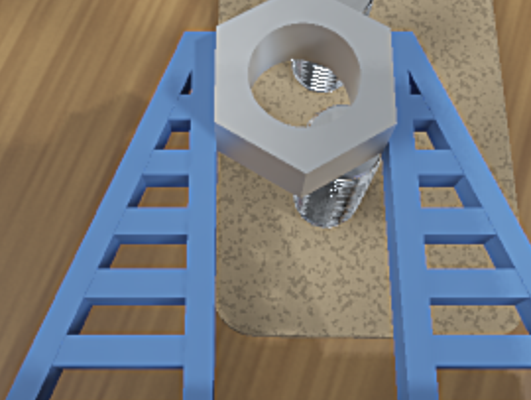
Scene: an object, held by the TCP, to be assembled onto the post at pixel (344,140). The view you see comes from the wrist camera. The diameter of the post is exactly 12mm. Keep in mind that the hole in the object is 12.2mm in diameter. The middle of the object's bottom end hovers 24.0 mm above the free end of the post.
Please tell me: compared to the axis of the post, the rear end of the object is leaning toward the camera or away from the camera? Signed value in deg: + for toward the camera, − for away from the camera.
0
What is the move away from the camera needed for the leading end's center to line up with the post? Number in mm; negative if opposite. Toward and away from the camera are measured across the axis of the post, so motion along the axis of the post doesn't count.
6.0
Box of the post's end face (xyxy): [305, 103, 383, 178]
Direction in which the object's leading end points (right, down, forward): [0.00, 0.41, 0.91]
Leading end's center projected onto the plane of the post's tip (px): (288, 165)
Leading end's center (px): (298, 107)
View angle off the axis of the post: 19 degrees
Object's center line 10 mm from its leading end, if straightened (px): (304, 74)
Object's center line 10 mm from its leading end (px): (304, 74)
